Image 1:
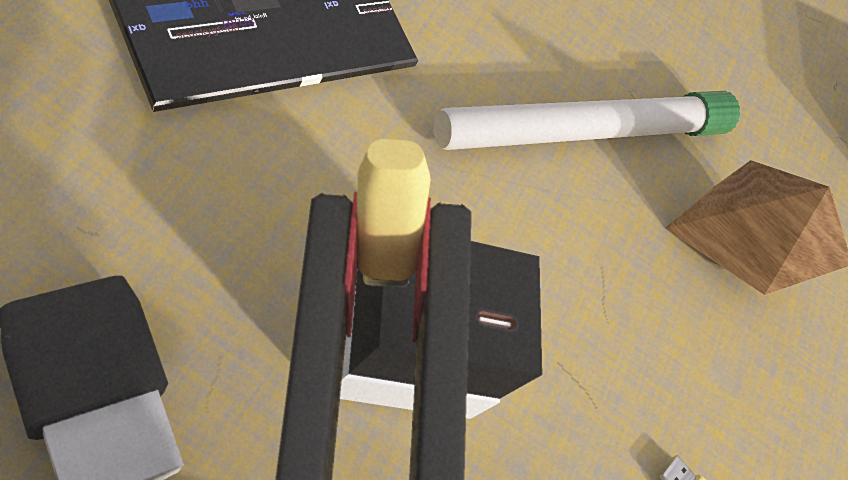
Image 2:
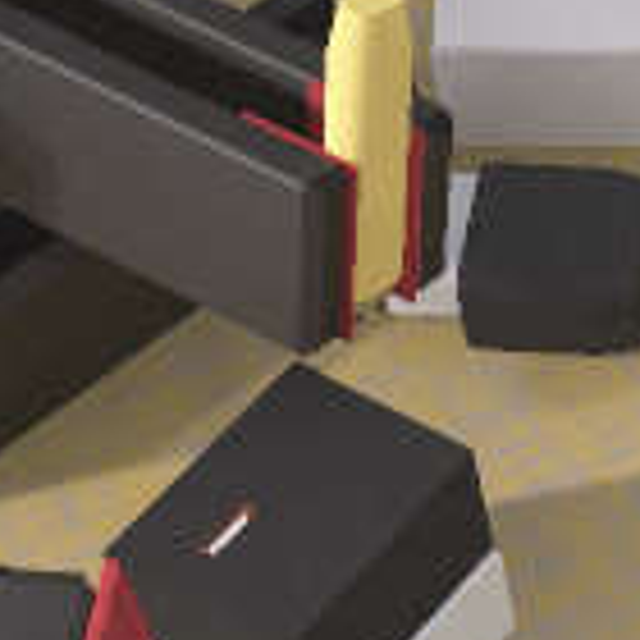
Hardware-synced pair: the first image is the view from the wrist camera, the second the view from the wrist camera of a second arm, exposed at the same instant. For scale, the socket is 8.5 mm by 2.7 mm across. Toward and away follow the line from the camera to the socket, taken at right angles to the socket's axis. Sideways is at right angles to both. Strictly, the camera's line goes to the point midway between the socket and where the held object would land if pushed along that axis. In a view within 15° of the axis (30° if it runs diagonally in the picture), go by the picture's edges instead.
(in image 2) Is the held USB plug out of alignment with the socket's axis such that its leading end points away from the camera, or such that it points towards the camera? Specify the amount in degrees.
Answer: 12 degrees towards
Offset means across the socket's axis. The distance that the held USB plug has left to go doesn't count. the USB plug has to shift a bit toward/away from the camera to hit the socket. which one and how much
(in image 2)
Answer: toward, 17 mm
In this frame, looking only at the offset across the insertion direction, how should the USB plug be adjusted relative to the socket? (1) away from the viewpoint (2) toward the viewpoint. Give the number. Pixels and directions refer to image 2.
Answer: 2
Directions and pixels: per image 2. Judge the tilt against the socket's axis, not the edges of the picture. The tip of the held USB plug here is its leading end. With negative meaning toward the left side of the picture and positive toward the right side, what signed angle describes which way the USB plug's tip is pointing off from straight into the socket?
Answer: -14°
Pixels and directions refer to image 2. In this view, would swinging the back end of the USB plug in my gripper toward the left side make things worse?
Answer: No
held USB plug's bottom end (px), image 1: [385, 280]
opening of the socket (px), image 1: [497, 320]
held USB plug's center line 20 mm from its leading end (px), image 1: [389, 229]
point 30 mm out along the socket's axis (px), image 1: [577, 261]
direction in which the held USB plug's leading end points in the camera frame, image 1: [-0.07, 0.45, 0.89]
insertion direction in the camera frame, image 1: [-0.38, 0.41, 0.83]
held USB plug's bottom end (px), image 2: [359, 333]
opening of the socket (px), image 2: [226, 529]
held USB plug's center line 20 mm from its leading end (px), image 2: [365, 180]
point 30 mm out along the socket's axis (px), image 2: [166, 350]
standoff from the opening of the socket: 8 mm
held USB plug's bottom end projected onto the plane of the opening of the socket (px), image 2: [371, 379]
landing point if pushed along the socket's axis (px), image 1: [371, 296]
